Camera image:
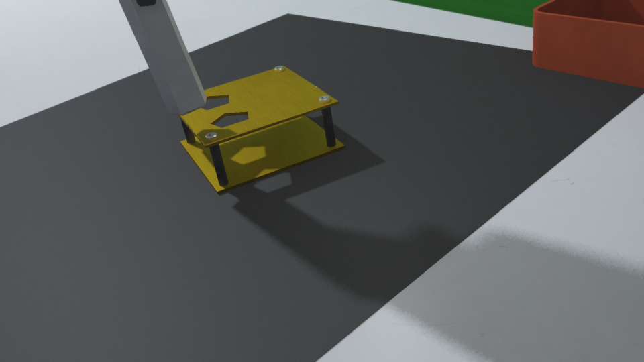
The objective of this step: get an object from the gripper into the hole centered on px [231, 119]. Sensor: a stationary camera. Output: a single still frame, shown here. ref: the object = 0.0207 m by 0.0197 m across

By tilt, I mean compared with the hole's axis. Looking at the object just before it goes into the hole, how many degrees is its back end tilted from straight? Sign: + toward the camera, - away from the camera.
-6.8°

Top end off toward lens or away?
away

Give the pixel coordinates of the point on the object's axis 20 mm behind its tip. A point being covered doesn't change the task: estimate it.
(174, 71)

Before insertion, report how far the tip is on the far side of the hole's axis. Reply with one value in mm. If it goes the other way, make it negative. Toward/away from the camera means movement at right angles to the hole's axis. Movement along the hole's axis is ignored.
-3.8

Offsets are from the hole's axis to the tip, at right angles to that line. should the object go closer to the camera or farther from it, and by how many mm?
farther from the camera, 3.8 mm

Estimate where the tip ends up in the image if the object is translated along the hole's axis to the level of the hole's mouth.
(196, 130)

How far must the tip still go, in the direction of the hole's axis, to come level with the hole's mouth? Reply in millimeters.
12.6 mm

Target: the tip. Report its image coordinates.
(190, 108)

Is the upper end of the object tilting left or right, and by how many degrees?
Left, 7.9 degrees

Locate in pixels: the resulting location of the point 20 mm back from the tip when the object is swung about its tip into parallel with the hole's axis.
(180, 70)

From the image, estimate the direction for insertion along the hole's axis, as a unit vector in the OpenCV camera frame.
[0.15, 0.85, 0.50]
